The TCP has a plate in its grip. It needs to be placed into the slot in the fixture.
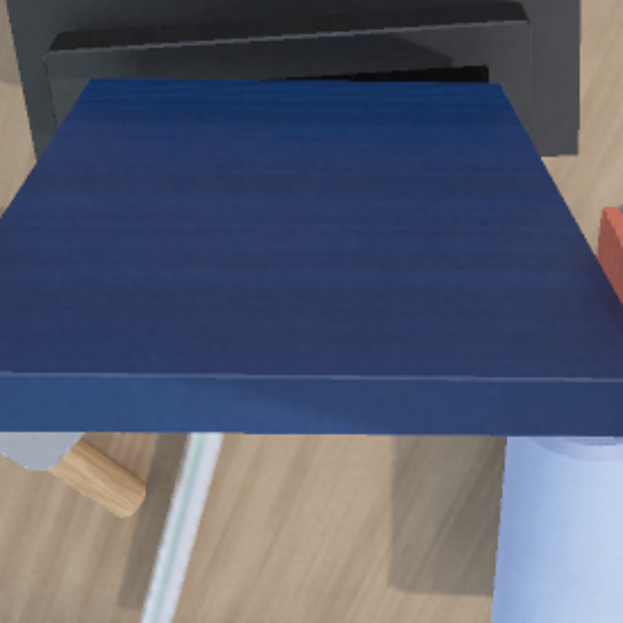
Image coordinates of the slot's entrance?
(290, 96)

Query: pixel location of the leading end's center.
(295, 97)

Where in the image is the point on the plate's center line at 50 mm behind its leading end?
(290, 233)

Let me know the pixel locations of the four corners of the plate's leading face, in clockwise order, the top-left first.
(91, 77), (499, 82), (496, 117), (92, 112)

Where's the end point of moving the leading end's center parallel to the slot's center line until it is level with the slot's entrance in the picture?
(296, 81)

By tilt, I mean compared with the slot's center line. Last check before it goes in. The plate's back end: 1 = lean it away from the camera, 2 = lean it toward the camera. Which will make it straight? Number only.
1

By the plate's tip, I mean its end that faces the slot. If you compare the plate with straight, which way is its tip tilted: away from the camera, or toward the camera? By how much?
Away from the camera, 7 degrees

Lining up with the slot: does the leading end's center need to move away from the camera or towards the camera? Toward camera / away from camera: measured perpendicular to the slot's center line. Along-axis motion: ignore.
away

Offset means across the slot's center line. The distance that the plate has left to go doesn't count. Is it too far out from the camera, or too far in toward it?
Too far in toward the camera, 2 mm.

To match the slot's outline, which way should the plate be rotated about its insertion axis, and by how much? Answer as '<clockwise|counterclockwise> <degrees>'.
counterclockwise 5

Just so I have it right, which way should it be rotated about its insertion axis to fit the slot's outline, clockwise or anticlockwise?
Anticlockwise

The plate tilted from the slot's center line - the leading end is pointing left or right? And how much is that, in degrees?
left, 1°

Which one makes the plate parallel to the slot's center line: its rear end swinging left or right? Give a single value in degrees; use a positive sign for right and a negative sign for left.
-1
